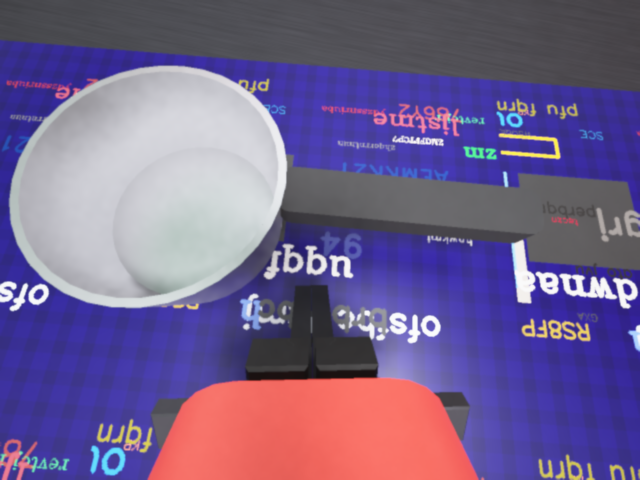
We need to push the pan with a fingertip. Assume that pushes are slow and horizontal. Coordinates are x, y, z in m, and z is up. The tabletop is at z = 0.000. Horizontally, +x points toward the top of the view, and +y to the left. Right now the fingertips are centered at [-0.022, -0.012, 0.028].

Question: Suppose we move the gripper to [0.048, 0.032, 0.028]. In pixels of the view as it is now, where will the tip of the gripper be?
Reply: [231, 169]

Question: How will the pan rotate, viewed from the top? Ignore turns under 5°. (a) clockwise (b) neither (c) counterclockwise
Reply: c

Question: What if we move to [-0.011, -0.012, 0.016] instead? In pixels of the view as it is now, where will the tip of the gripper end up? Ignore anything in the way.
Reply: [311, 282]
